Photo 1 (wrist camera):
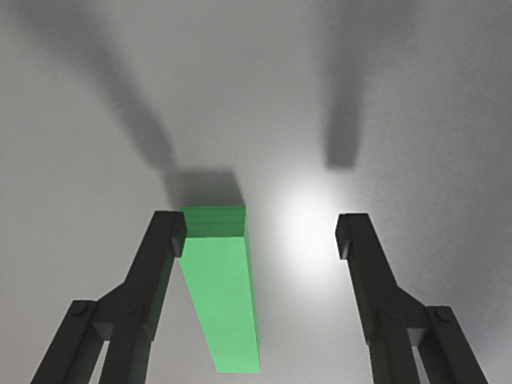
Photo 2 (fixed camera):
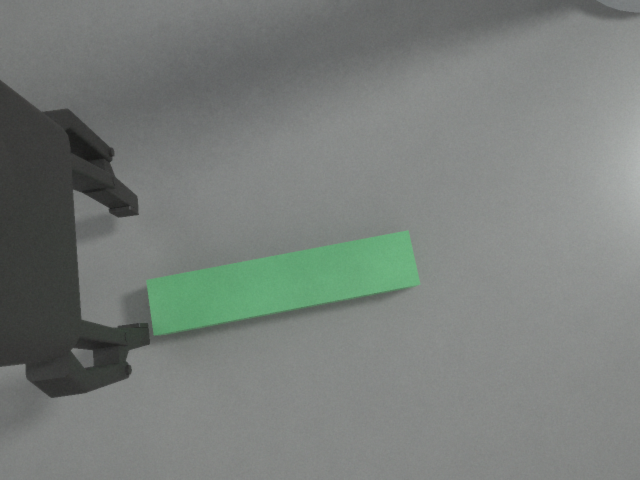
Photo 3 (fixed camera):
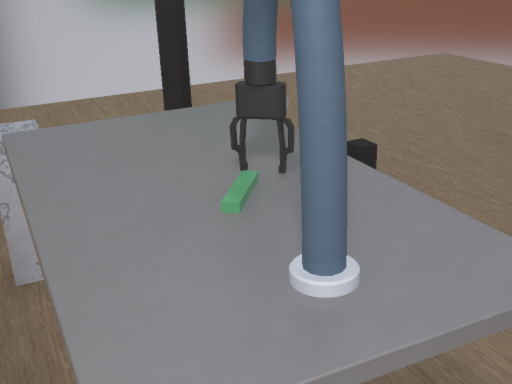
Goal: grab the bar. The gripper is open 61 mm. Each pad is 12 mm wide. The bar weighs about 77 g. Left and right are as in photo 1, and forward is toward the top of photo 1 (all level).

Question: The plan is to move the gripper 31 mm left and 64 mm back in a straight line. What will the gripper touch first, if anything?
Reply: The bar
